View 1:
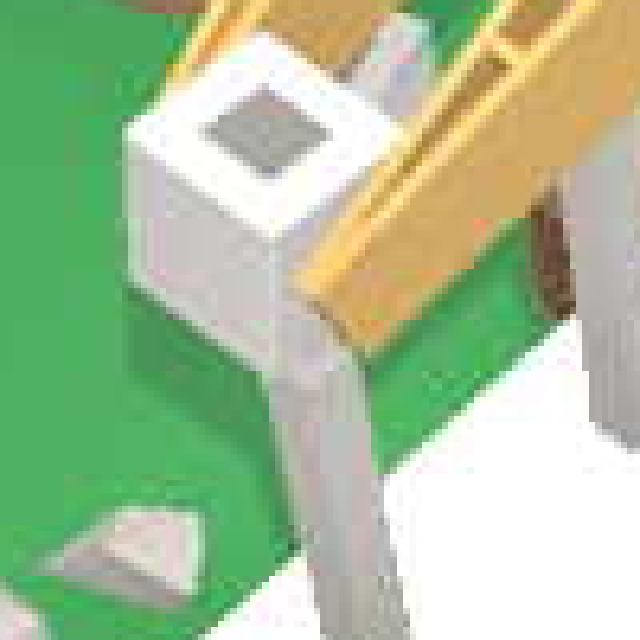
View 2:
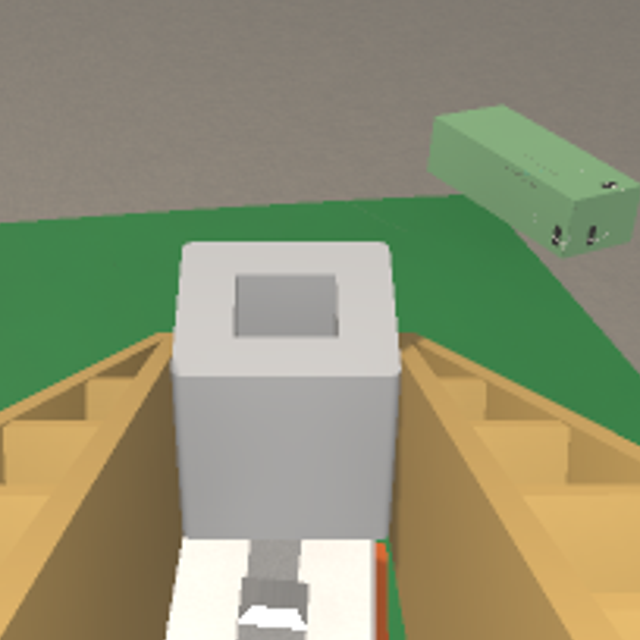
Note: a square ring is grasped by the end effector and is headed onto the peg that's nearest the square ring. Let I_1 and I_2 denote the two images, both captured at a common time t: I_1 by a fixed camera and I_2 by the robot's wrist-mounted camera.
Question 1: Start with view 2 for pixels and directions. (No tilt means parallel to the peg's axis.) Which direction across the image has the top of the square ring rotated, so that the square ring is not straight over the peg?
Left
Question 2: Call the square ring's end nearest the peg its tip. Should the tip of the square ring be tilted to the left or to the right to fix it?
The tip should be tilted to the left.
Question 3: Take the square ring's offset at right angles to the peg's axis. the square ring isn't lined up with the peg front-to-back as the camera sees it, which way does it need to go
forward, toward the camera
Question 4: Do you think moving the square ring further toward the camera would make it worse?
No
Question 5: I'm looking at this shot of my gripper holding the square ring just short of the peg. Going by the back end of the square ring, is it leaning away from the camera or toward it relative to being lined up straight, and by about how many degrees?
Toward the camera, 8°
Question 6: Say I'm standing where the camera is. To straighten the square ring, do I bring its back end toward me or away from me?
Away
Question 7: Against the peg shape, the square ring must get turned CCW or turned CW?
CW
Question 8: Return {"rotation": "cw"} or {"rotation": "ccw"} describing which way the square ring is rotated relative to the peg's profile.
{"rotation": "ccw"}
